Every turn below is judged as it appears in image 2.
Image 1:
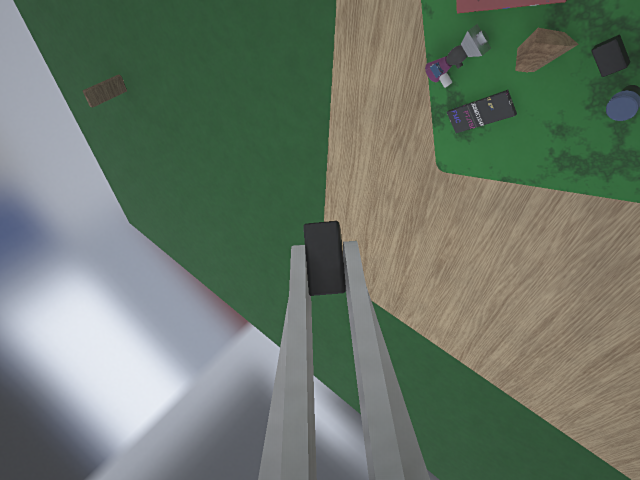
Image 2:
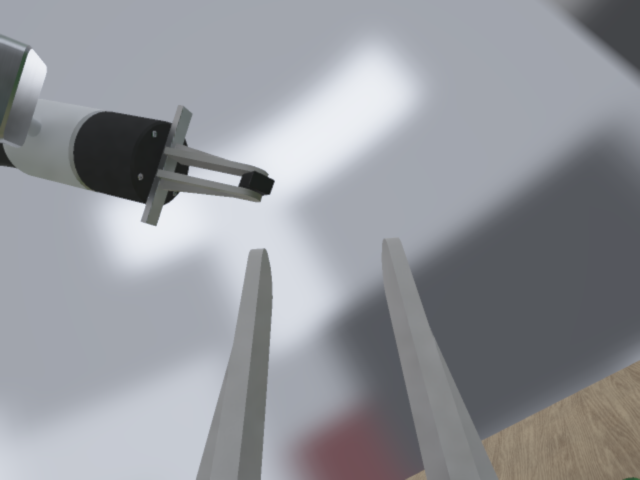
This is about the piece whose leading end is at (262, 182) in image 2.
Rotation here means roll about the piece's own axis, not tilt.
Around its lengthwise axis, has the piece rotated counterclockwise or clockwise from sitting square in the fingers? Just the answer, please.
clockwise

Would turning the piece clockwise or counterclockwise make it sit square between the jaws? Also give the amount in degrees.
4° counterclockwise
